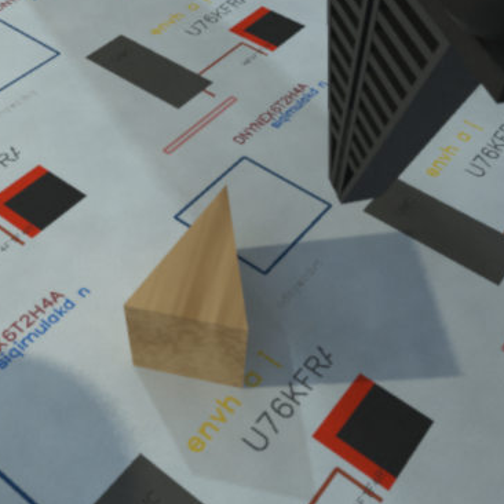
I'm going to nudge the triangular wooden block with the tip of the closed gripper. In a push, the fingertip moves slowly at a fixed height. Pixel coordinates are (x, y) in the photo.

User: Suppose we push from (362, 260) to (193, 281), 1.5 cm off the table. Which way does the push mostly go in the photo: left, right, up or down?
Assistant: left

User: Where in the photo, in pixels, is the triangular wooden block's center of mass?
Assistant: (200, 301)

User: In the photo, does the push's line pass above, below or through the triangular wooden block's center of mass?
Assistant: Above it

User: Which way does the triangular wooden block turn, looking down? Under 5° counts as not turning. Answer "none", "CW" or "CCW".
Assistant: CCW
